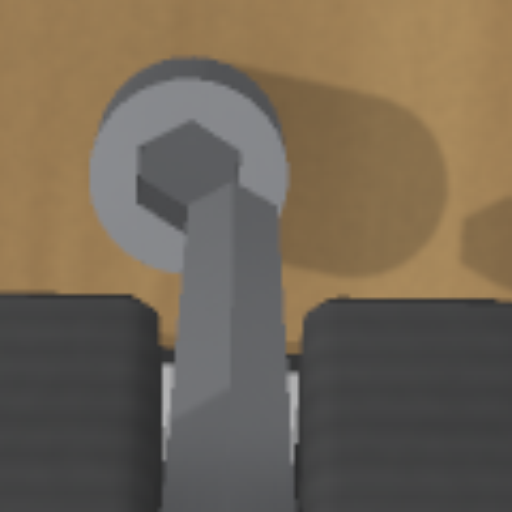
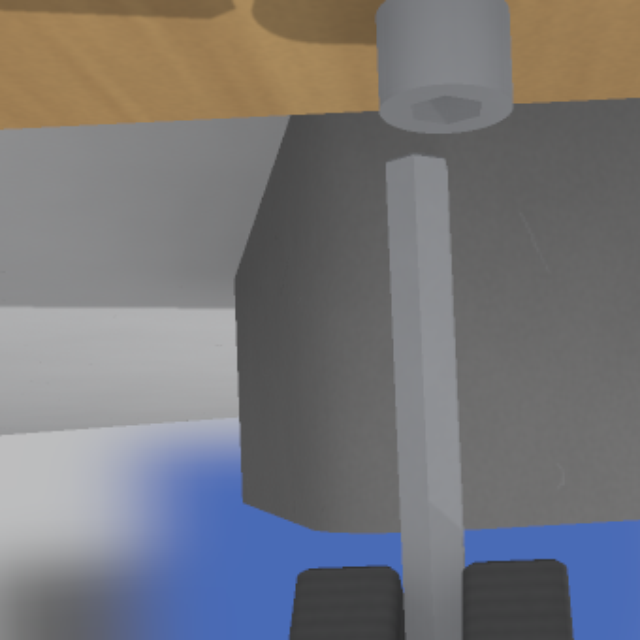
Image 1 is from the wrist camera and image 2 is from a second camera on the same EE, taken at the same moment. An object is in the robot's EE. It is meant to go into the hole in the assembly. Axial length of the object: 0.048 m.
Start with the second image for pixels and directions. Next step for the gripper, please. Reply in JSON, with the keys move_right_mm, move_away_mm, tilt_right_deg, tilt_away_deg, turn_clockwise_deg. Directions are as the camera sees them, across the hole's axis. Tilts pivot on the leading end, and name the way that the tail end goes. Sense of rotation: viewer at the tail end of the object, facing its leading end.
{"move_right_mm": 2.2, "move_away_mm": 1.4, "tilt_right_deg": 0, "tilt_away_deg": 2, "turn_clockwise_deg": 3}
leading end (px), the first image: [232, 228]
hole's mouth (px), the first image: [188, 177]
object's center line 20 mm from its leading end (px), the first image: [230, 380]
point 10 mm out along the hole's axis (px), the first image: [184, 227]
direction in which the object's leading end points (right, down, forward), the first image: [0.01, -0.20, 0.98]
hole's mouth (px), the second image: [446, 110]
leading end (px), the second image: [416, 162]
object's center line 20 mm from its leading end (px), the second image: [429, 451]
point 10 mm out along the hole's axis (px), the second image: [451, 251]
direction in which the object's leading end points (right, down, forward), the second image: [-0.04, -1.00, 0.05]
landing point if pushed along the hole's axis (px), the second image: [414, 104]
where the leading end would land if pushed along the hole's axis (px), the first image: [232, 208]
